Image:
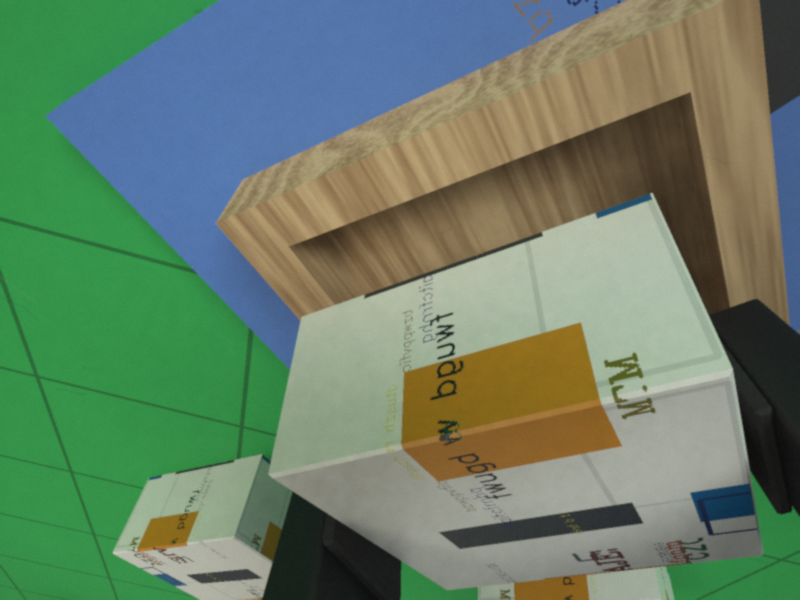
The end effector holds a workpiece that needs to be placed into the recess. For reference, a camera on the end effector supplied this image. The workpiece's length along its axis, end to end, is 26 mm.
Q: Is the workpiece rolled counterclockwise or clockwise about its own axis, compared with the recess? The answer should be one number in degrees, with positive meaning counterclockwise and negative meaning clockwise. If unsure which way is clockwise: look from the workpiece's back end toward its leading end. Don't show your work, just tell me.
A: 0

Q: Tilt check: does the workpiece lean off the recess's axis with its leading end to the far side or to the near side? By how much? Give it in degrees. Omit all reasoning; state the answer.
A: 4° to the near side
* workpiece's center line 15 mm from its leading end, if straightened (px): (521, 440)
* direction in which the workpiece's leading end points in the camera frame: [0.04, -0.74, 0.68]
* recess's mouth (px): (529, 321)

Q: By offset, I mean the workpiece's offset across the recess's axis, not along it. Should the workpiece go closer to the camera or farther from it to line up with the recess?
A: Closer
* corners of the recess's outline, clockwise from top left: (288, 246), (690, 91), (745, 388), (444, 441)

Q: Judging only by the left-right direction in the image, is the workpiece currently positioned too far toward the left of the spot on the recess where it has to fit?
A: Yes

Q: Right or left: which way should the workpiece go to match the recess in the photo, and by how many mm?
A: Right, 2.1 mm
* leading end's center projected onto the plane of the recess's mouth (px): (517, 341)
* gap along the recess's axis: 4.5 mm

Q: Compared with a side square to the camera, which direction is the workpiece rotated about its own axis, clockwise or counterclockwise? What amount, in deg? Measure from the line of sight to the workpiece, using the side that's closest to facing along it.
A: 15° counterclockwise
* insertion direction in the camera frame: [0.12, -0.69, 0.72]
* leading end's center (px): (517, 361)
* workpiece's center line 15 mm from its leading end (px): (529, 444)
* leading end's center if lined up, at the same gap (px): (530, 341)
